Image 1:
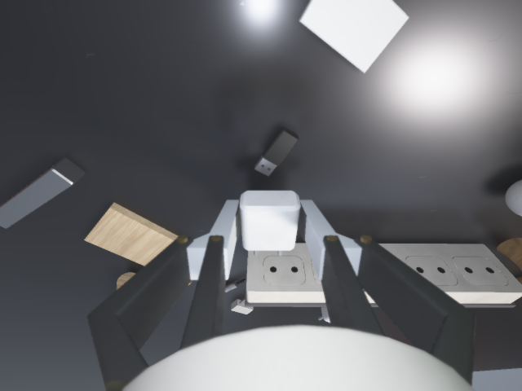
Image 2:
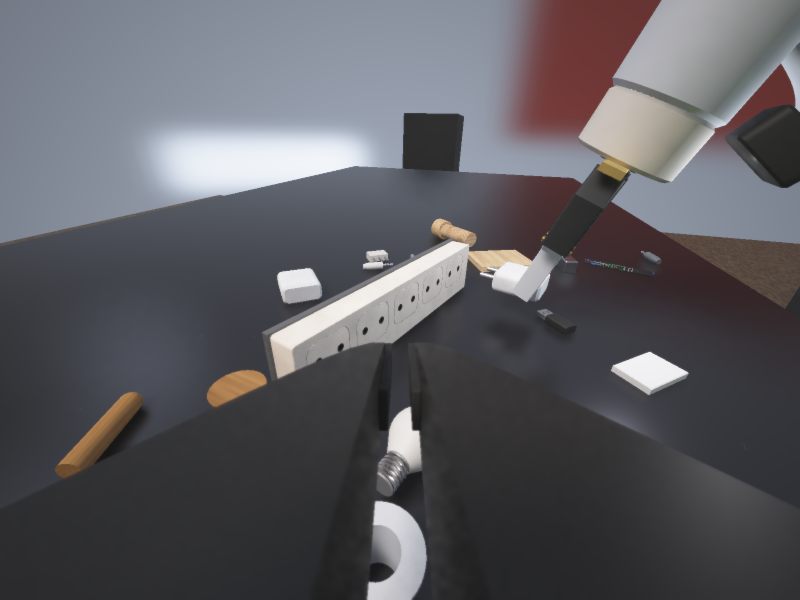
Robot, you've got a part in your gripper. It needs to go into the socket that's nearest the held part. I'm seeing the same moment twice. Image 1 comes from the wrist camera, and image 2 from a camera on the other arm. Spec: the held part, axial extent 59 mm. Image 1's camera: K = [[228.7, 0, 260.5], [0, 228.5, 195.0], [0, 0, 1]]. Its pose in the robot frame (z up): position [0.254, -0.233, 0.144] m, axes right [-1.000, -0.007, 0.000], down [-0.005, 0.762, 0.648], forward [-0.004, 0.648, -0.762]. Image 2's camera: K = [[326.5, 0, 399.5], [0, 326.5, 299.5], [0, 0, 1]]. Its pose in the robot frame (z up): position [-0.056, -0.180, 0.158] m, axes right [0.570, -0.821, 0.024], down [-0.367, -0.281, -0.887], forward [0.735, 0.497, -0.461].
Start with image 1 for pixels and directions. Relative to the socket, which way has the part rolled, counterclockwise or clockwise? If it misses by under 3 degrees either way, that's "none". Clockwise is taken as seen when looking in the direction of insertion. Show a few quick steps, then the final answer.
Across its tip, its midline runs from x=253, y=253 to x=282, y=253
Matched to the socket, that would run from x=253, y=253 to x=282, y=253
So it's rolled about 0°
Final answer: none

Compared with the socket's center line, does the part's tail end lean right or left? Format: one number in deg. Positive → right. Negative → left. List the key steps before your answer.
Tip at x=268, y=253
50 mm back along its center line: x=269, y=208
If it were straight, that would be at x=270, y=209
The difference has a component of 0.7 px left
At about 1.5 px/mm, that's 0.7 / 1.5 = 0.5 mm
Its tail end leans asin(0.5 / 50) = 1° that way, so its tip points right
Final answer: -1

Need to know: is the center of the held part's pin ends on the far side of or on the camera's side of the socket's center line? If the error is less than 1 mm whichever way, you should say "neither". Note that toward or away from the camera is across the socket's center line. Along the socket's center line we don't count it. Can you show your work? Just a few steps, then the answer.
Image 1: tip at x=268, y=253, socket at x=283, y=269
Image 2: tip at x=484, y=271, socket at x=454, y=271
Let g be the gap along the axis, d the offset away from image 1's camera, and s the offset to the right in image 1
s ≈ -14.4 mm
In image 1 it looks 9.8 mm out along the axis: 0.53 g + 0.84 d + 0.05 s = 9.8
In image 2 it looks 29.0 mm out along the axis: 0.93 g + 0.11 d - 0.36 s = 29.0
Solving: g = 26.1 mm, d = -3.9 mm
Final answer: camera's side
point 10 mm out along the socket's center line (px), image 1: x=284, y=263
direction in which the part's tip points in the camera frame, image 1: [0.00, 0.78, 0.63]
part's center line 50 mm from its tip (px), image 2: x=534, y=284
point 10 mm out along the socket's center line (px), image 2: x=463, y=273
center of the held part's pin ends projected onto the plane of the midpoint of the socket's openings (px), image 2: x=460, y=265
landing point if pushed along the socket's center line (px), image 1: x=267, y=271
